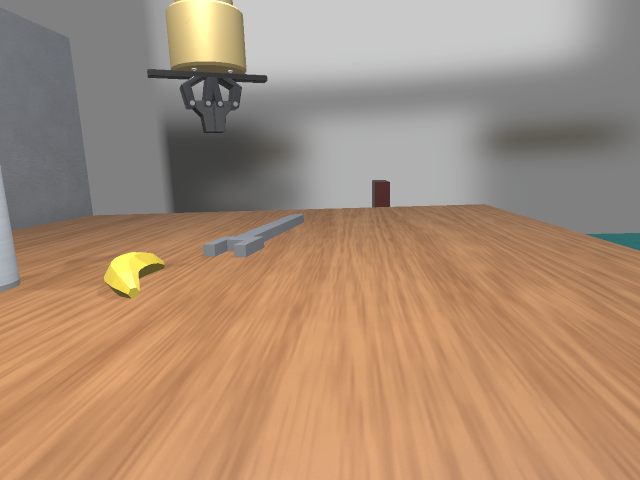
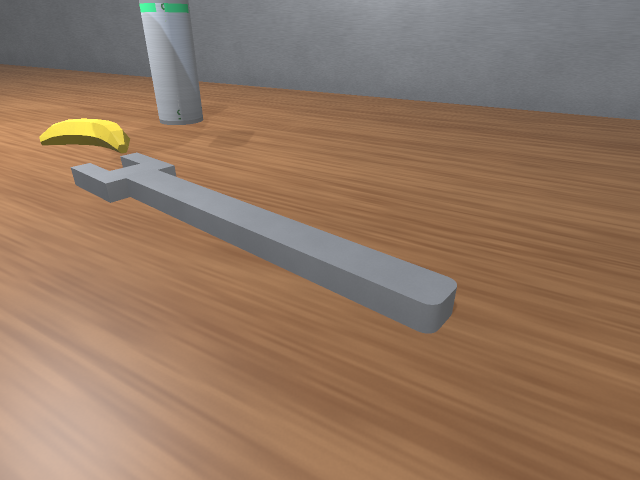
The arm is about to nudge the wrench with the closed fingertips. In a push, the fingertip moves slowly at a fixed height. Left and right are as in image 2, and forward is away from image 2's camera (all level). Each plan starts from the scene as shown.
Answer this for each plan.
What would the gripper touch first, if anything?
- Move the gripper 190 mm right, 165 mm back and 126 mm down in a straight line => The wrench
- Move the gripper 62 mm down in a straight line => Nothing
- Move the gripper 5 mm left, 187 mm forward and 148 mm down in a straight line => The can
